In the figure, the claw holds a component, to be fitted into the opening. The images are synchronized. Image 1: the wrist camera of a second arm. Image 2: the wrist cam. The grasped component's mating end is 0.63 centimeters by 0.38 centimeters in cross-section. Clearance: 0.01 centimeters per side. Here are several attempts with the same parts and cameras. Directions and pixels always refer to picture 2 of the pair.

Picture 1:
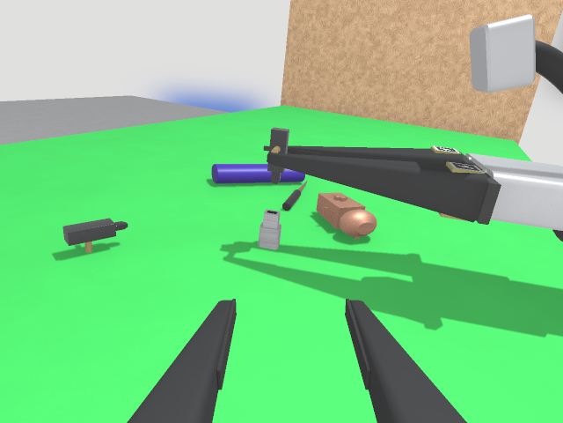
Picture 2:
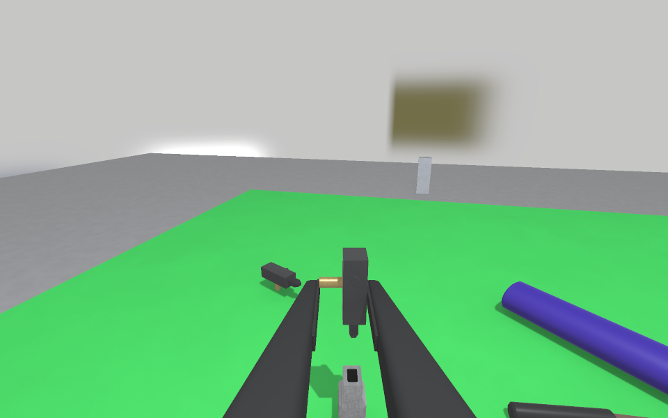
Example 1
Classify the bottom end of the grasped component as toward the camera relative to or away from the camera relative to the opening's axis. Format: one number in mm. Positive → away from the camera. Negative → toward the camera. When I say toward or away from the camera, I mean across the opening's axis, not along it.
0.0
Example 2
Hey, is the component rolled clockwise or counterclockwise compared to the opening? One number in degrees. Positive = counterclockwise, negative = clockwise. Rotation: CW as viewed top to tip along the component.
0.0
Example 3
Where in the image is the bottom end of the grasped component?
(353,334)

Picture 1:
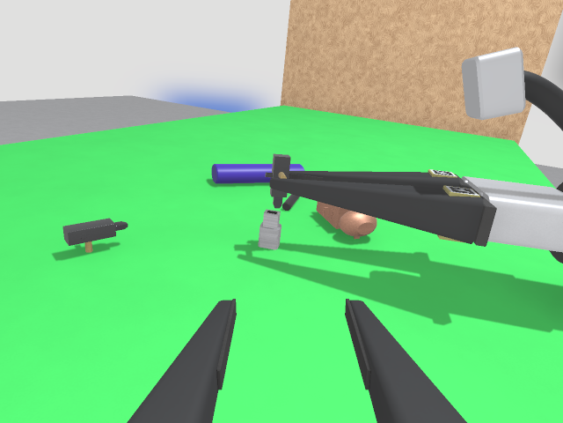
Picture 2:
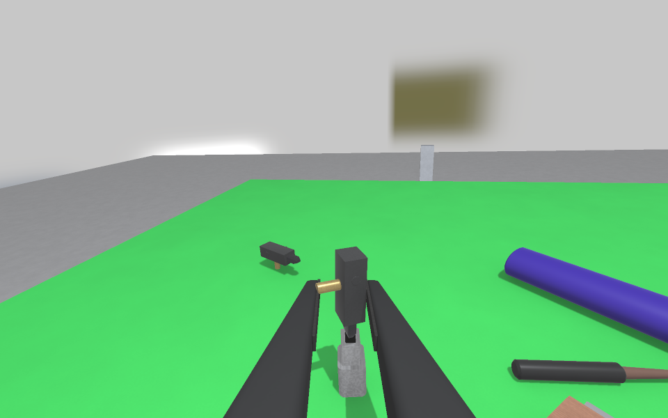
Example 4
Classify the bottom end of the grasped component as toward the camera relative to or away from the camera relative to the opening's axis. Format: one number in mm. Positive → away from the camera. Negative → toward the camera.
-3.3
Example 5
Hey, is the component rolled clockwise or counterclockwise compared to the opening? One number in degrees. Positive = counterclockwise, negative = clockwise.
19.2
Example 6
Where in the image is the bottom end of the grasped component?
(349,334)
